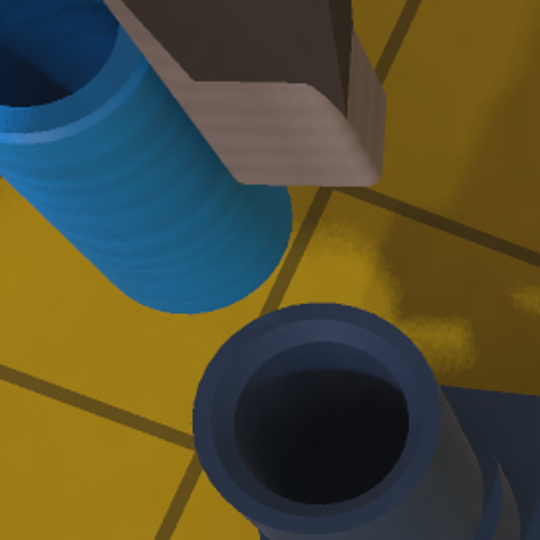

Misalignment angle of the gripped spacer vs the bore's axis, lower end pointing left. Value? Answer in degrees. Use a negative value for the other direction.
-3
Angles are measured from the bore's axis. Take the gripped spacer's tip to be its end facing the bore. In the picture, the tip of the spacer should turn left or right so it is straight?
left
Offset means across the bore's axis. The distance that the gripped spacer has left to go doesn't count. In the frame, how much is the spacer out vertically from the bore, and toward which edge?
5.8 mm, toward the top edge
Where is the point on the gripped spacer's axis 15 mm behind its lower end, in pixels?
x=109, y=123
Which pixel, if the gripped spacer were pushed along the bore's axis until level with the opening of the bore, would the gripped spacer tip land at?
x=293, y=357
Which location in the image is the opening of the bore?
x=317, y=417
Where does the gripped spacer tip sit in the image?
x=192, y=221
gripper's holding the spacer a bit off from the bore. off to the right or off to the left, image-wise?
to the left
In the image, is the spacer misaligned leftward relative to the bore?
Yes
